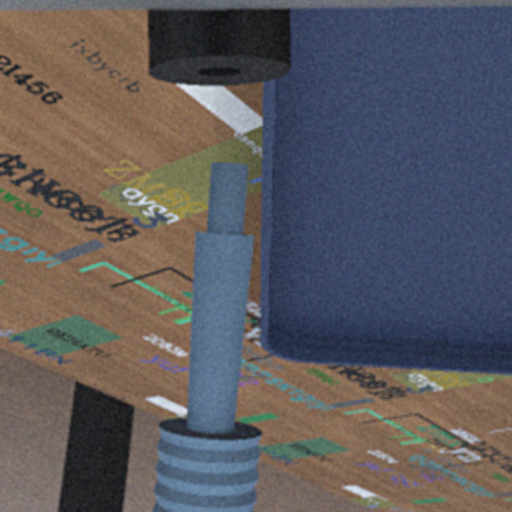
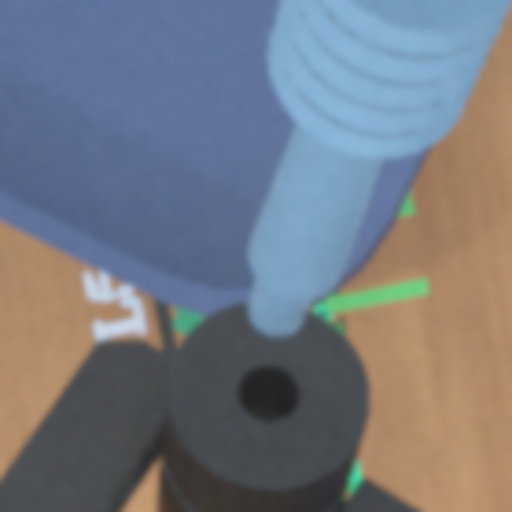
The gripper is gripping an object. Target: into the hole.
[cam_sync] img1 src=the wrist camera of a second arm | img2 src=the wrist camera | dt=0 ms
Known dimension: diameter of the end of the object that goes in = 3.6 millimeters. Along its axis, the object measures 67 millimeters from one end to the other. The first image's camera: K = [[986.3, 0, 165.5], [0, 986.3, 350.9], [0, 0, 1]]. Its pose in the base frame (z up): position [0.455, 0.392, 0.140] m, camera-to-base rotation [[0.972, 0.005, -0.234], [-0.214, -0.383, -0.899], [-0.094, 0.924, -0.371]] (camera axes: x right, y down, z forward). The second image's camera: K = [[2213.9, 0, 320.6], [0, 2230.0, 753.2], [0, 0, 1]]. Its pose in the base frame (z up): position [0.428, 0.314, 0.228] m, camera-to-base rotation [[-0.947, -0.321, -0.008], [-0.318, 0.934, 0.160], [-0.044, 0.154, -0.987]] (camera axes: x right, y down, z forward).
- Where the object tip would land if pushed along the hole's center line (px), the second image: [264, 372]
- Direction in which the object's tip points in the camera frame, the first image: [0.07, -0.99, -0.13]
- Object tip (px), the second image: [275, 311]
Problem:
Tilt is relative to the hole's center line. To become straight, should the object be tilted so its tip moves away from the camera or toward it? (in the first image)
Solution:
It should be tilted so its tip moves away from the camera.
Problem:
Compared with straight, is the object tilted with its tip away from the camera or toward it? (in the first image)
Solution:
It's tilted with its tip toward the camera.
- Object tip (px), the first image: [229, 164]
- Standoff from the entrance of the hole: 8.6 mm
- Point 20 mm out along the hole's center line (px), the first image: [221, 280]
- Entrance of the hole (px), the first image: [219, 71]
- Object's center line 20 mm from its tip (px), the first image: [214, 365]
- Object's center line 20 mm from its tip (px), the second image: [342, 135]
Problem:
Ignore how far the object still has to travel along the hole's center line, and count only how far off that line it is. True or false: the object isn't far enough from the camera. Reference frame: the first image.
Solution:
False
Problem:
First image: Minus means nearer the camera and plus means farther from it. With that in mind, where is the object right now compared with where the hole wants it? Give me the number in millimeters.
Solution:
+1.2 mm
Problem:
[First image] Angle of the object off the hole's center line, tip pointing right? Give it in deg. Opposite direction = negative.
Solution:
5
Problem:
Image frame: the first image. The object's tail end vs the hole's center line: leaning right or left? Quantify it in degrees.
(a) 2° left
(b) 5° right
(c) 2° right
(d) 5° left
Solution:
d
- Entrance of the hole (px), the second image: [269, 393]
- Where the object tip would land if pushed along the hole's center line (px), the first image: [229, 74]
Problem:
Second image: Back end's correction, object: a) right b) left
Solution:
b
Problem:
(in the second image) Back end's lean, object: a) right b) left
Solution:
a
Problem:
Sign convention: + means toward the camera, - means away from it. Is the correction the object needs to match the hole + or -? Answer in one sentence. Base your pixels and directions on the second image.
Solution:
The correction is +.
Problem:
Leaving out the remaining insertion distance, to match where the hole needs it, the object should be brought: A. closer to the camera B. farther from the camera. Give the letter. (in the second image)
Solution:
A
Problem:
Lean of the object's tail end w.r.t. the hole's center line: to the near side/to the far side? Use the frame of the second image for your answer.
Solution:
Far side
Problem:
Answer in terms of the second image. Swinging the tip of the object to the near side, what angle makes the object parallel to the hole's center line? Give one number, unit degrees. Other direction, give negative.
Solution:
-2
